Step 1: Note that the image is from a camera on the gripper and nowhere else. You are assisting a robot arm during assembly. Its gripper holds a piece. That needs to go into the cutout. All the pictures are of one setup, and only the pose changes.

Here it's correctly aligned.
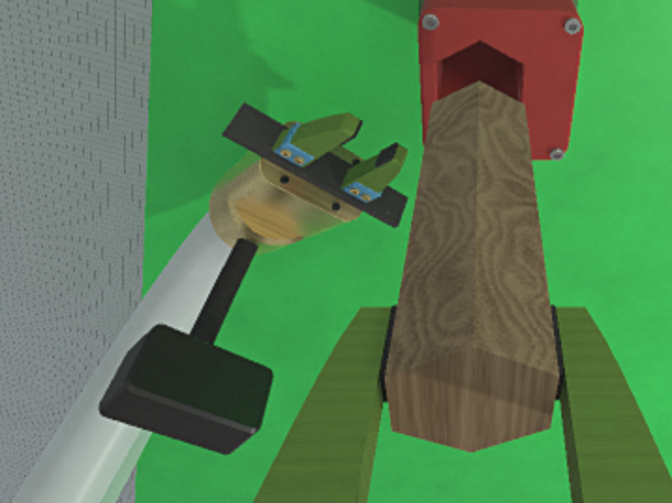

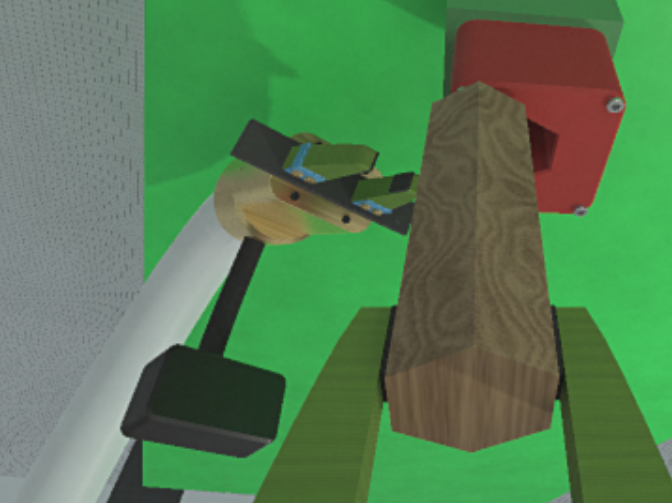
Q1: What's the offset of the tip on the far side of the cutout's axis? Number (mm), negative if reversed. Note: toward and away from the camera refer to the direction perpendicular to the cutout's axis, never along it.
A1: -18.7
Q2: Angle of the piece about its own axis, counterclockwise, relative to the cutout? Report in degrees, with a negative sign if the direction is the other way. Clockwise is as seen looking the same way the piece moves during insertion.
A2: 3.4
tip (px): x=478, y=126
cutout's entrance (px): x=509, y=150

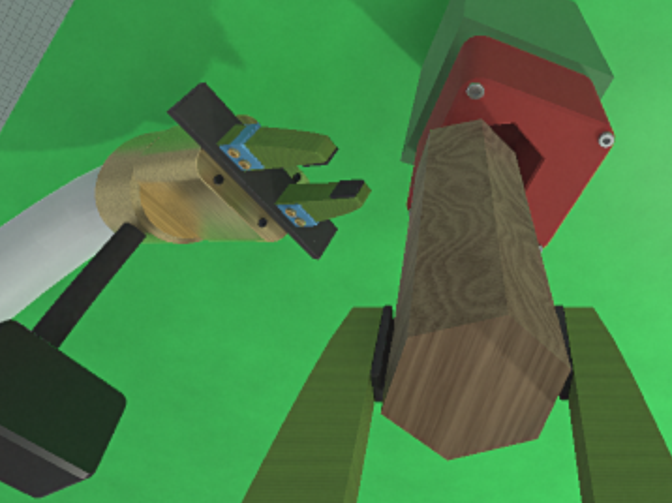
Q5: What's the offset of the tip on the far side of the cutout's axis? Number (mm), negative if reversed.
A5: -5.8
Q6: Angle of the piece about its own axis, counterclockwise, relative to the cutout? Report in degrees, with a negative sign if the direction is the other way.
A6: 4.6
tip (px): x=465, y=163
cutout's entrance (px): x=492, y=164

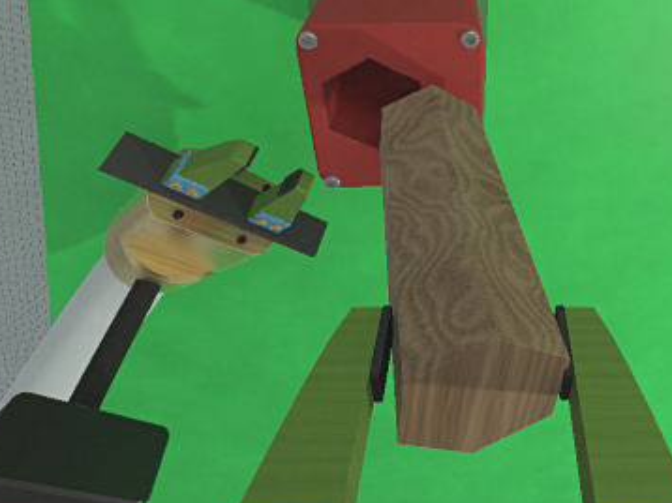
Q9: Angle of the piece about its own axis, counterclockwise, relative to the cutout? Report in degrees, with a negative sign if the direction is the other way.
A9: -6.5
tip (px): x=428, y=130
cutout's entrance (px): x=373, y=107
